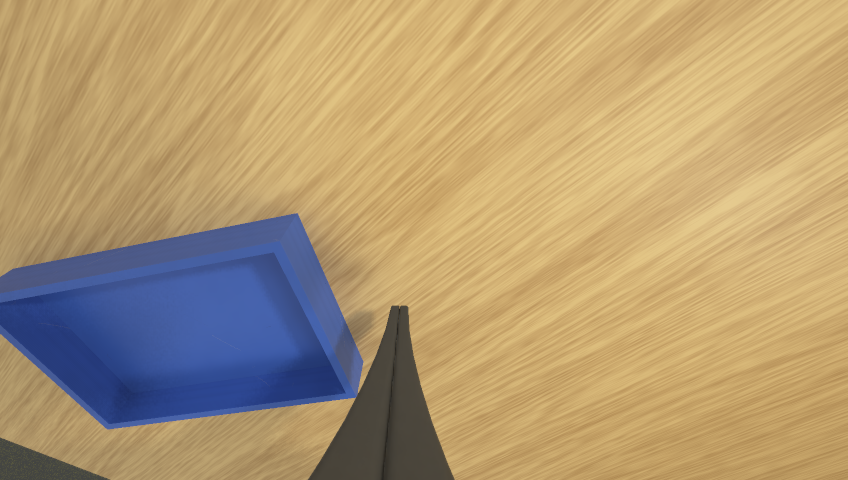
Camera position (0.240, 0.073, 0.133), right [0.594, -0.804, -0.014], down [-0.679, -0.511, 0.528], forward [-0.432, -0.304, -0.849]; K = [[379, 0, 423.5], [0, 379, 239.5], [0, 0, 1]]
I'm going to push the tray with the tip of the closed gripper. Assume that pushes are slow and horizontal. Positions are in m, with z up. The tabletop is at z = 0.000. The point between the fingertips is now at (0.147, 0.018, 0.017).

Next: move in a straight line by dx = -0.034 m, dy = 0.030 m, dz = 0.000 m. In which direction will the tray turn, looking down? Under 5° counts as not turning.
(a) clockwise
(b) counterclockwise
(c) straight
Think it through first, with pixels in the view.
The push goes from (400, 313) to (297, 329).
In the view, it goes mostly left.
The center of mass is at (195, 328). Projected to the push's height, it's at (182, 345).
The push's line passes through the center of mass.
Pushing left, through the center of mass, slides it with almost no turn.
Answer: c
